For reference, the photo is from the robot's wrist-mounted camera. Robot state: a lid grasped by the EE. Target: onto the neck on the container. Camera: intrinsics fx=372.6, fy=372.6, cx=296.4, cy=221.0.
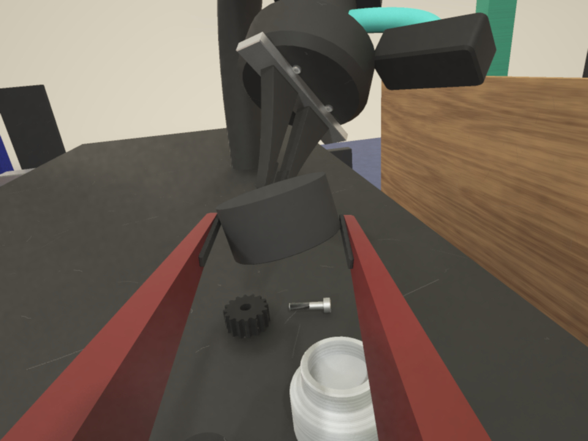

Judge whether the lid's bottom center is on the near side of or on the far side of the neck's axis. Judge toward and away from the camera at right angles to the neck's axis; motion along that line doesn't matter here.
near side
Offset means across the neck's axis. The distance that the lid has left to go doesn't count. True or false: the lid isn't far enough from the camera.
True
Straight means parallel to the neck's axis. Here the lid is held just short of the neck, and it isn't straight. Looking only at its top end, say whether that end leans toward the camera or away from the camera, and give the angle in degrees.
Away from the camera, 10.1°
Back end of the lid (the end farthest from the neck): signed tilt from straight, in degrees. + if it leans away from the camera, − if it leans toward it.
10.1°
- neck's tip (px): (340, 362)
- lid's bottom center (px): (287, 240)
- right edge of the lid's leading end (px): (340, 224)
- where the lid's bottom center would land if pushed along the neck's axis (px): (301, 378)
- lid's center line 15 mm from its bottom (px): (276, 206)
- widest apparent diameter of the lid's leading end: 111 px
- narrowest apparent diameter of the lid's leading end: 28 px
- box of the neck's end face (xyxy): [301, 336, 379, 394]
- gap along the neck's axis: 0.0737 m
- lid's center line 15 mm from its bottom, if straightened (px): (283, 206)
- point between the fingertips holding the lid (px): (280, 217)
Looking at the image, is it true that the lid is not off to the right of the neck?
Yes
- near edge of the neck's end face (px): (344, 394)
